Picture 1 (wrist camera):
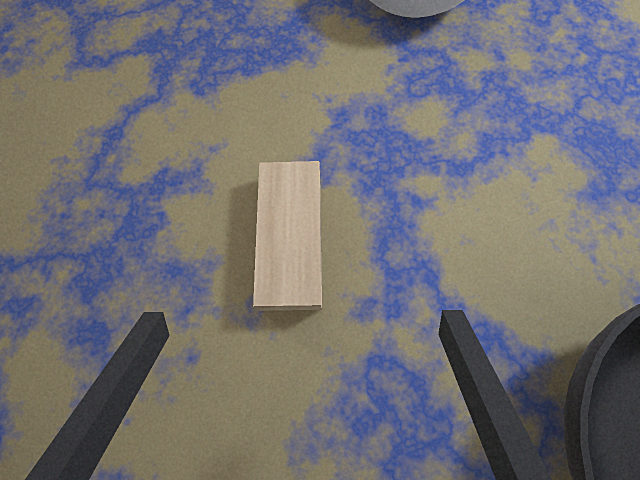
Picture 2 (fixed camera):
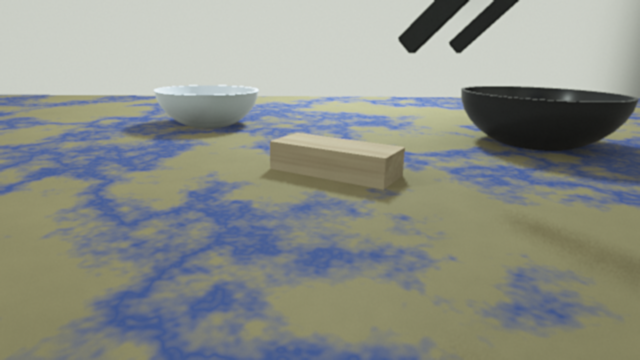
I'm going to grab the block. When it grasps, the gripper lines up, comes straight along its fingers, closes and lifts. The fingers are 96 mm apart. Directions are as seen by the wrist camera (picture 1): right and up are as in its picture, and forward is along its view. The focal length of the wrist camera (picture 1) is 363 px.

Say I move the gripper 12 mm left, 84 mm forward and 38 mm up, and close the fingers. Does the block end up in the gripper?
Yes.

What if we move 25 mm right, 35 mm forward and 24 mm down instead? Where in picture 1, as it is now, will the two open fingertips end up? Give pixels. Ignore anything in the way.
(254, 357) and (468, 357)

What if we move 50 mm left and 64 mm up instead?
(28, 141) and (297, 135)

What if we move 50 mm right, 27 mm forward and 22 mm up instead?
(310, 257) and (536, 254)

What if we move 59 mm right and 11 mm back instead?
(333, 329) and (634, 327)
